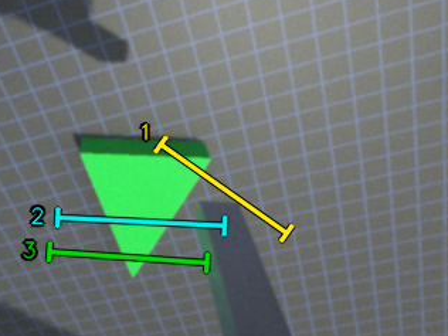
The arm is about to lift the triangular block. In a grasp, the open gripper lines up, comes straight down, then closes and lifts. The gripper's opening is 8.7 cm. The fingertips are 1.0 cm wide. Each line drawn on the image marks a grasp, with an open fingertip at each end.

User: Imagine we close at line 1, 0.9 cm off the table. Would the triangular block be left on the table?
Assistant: Yes.
